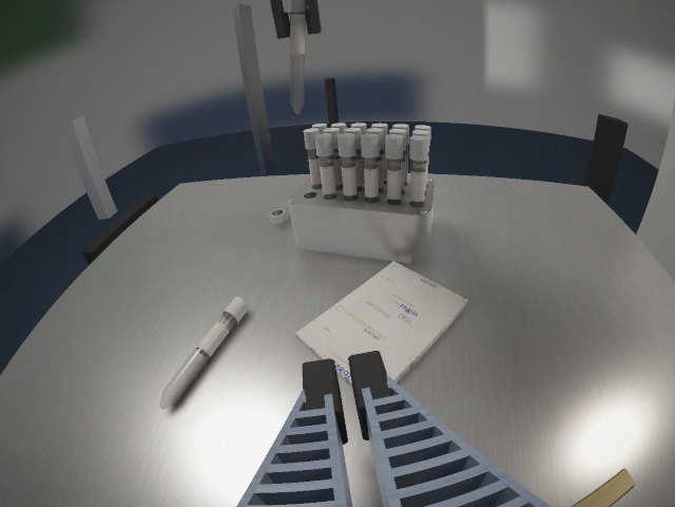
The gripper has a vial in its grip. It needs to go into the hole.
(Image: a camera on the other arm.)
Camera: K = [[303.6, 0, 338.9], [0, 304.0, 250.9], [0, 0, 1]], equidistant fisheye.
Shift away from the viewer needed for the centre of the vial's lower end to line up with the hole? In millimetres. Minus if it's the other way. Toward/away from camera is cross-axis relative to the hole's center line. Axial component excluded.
-2.2
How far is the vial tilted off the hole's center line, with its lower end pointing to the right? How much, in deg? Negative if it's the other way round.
-6.7
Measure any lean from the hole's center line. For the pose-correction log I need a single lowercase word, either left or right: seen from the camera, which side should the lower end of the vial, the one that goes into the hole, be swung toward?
right
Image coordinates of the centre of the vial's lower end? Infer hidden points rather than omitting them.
[297, 114]
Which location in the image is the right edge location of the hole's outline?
[317, 194]
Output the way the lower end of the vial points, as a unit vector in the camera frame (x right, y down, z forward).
[-0.03, 0.81, 0.59]
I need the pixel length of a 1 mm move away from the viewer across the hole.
0.5
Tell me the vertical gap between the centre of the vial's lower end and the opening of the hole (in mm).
65.5 mm
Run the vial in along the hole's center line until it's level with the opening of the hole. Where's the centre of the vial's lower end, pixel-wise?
[308, 194]
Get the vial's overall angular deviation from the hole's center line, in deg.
6.8°
